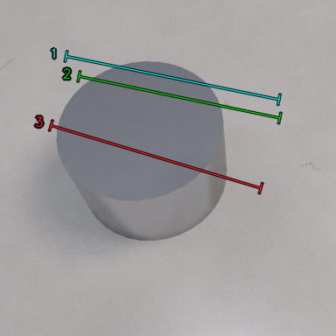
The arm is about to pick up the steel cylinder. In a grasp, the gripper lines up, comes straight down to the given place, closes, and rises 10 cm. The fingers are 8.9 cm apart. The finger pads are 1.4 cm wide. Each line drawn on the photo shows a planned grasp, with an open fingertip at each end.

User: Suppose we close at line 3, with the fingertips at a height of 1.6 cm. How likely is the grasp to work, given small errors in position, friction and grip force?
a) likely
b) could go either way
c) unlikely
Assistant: a
